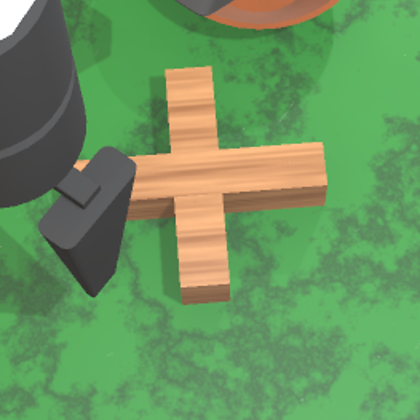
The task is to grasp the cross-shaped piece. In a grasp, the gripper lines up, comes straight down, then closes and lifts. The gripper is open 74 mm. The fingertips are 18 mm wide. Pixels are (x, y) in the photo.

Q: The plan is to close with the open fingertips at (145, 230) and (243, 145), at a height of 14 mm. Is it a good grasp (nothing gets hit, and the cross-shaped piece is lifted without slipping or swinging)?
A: No
